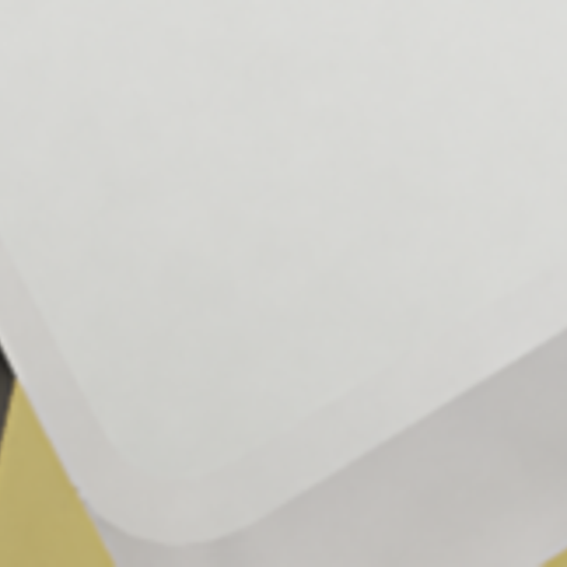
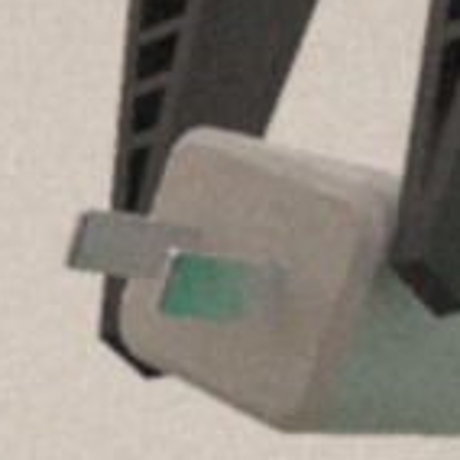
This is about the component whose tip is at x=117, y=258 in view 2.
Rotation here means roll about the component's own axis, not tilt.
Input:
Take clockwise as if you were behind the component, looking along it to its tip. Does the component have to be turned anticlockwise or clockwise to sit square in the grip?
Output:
Clockwise
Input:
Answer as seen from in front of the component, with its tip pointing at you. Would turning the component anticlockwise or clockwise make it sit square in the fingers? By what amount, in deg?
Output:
Anticlockwise, 31°
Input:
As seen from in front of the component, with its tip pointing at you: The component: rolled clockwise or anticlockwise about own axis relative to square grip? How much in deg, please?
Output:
Clockwise, 31°
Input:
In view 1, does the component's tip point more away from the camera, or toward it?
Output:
Away
